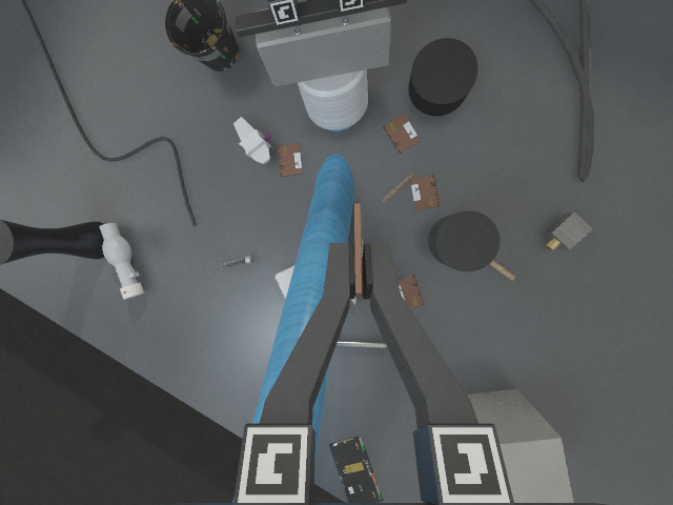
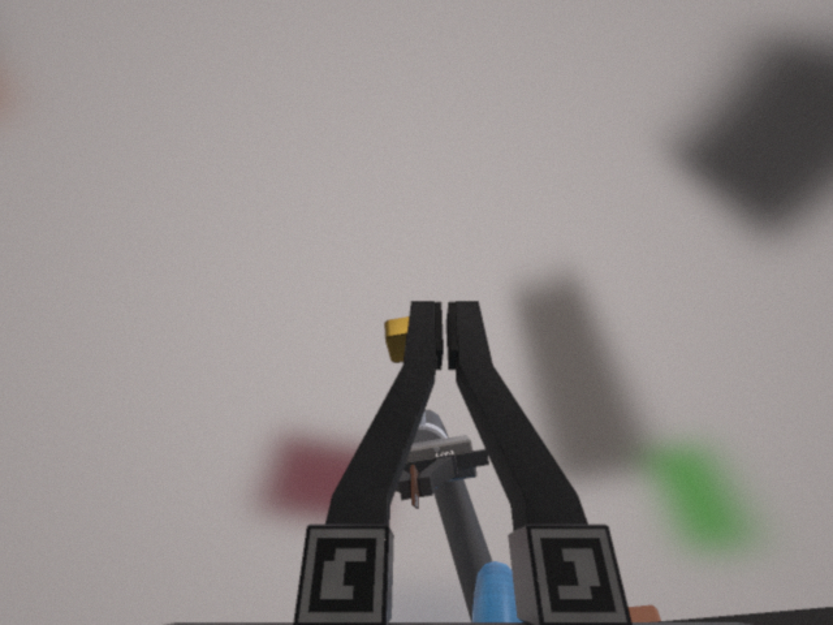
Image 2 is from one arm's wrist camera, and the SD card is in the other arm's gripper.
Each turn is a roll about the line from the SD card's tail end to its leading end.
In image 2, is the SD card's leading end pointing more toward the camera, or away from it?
toward

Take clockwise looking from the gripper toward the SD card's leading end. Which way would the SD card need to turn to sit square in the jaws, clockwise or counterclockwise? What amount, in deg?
clockwise, 6°
